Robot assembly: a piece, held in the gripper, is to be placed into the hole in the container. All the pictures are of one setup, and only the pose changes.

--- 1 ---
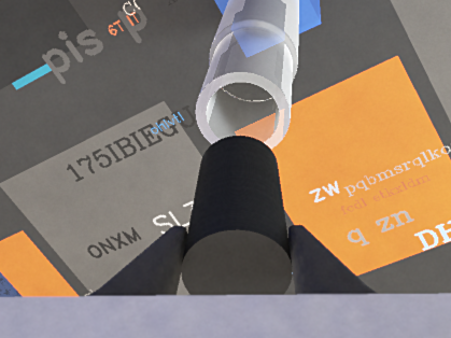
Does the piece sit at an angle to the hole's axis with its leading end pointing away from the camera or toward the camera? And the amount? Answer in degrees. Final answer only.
toward, 1°
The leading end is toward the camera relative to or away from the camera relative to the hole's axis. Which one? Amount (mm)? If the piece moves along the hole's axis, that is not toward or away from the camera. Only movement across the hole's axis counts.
0 mm

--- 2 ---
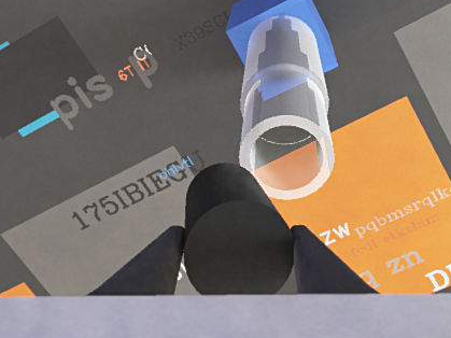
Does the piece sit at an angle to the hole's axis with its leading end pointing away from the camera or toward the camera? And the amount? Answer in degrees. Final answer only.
away, 15°
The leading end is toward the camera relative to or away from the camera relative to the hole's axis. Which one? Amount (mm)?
0 mm

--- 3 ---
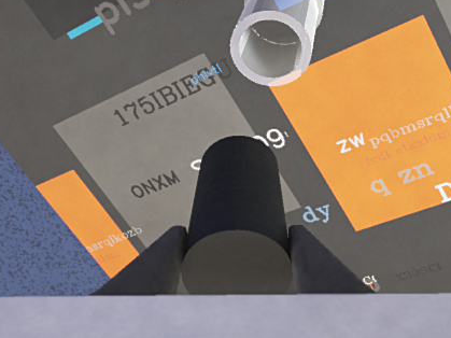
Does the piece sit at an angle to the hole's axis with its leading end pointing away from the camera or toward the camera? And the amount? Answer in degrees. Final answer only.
away, 3°
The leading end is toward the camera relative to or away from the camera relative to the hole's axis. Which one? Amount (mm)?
away, 5 mm

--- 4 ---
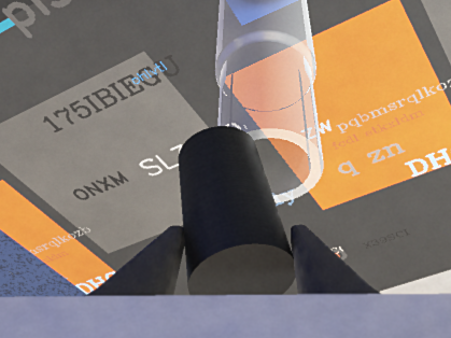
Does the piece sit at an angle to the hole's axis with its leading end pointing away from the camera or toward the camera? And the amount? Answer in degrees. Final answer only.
away, 2°
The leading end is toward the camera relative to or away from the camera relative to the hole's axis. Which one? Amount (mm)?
toward, 7 mm

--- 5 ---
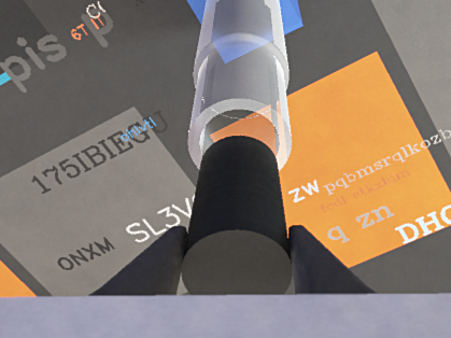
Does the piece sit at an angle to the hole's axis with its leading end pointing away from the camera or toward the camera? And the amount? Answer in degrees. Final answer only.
0°
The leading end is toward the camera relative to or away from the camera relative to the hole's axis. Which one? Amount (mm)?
0 mm

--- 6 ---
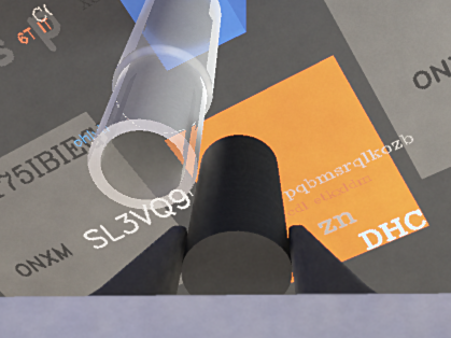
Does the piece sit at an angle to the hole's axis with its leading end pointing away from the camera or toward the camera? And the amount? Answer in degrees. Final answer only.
0°
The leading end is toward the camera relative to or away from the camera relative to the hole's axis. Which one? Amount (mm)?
toward, 5 mm
